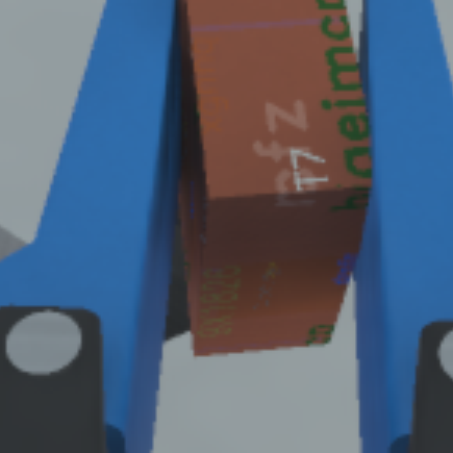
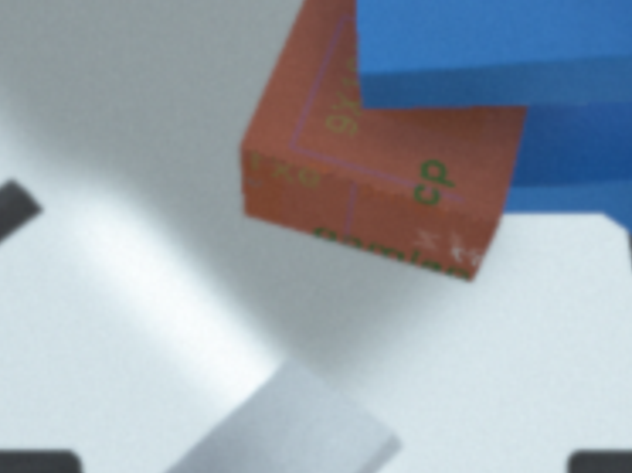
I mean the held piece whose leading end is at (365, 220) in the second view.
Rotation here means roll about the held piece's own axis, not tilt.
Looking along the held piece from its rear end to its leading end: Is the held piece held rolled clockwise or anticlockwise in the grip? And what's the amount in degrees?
8.9 degrees anticlockwise
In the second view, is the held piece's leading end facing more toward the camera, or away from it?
Toward
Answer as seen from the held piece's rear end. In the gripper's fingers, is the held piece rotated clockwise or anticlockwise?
Anticlockwise
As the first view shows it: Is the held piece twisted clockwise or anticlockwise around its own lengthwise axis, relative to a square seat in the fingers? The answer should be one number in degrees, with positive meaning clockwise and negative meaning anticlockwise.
-8.9
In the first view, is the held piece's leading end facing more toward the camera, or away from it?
Away
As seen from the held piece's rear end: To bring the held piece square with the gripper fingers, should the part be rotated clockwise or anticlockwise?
Clockwise
